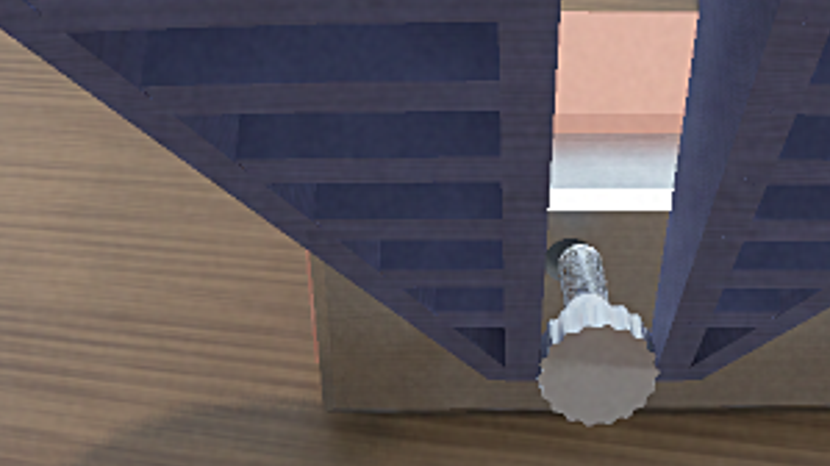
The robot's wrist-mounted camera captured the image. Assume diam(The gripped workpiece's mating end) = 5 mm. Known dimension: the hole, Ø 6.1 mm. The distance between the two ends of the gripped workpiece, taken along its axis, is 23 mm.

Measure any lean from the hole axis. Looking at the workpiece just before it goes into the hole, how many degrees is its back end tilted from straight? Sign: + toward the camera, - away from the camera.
+2°
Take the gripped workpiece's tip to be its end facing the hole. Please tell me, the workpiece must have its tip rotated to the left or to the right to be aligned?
To the right.
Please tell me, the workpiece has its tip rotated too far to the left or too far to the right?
Too far to the left.
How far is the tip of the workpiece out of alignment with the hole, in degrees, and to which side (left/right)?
2 degrees, left
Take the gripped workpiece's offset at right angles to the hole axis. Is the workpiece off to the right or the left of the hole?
It's off to the right.
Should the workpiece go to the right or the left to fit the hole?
It should go to the left.
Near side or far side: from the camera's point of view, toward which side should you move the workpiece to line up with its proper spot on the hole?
Far side
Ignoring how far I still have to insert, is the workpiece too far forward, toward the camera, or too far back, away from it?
It's too far forward.
